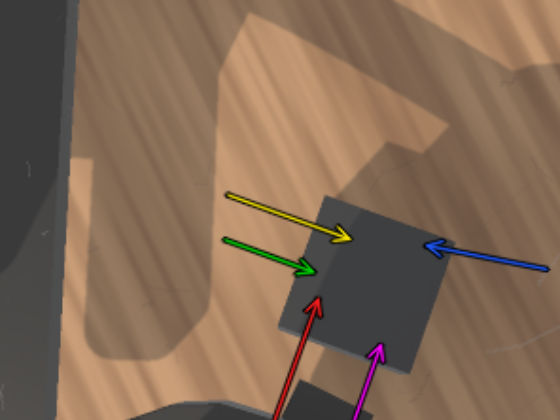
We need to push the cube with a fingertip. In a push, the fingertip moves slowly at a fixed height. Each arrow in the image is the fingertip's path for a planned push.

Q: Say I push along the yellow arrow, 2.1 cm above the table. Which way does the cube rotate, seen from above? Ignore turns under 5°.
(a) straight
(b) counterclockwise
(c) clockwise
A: c
